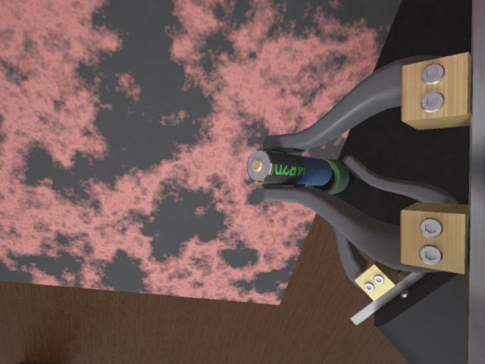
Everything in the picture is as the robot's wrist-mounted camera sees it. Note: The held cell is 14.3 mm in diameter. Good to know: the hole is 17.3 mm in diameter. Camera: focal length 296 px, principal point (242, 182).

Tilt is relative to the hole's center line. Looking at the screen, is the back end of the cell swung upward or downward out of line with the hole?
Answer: upward

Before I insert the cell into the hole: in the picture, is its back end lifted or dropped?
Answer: Lifted

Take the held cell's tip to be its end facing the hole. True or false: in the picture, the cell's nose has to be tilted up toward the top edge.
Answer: True

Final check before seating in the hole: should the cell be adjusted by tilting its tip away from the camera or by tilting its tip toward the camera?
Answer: It should be adjusted by tilting its tip 12° away from the camera.

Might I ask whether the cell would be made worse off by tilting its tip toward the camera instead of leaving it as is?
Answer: Yes

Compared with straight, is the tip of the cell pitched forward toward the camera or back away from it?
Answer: The tip is pitched forward toward the camera.

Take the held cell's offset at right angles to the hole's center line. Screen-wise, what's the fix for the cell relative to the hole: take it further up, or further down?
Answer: Take it further down on the screen.

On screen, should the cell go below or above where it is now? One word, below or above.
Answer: below

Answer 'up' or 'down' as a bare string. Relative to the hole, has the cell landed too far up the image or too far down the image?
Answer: up

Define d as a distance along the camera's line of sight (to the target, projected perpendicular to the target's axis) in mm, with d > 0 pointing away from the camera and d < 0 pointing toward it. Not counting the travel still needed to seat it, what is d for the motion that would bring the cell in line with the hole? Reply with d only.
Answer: 9

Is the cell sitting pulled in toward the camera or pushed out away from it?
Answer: Pulled in toward the camera, 9 mm.

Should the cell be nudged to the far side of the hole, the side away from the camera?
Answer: Yes
